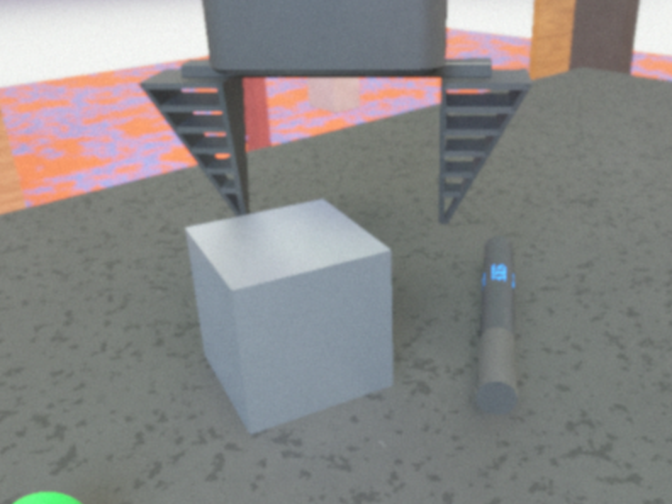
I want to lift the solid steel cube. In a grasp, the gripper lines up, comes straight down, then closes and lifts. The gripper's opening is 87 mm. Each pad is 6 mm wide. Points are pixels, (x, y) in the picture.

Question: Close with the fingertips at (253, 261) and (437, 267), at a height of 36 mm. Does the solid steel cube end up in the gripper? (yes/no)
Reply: no
